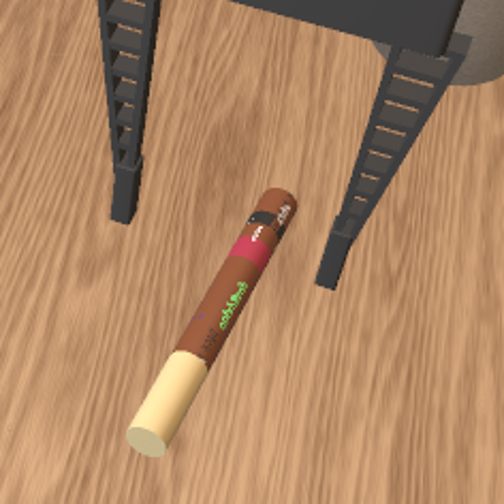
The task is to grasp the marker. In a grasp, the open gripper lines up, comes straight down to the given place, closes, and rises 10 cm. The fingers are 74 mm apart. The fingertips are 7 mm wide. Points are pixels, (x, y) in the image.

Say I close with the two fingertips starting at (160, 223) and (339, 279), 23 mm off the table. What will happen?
The fingers miss it, and close on air.
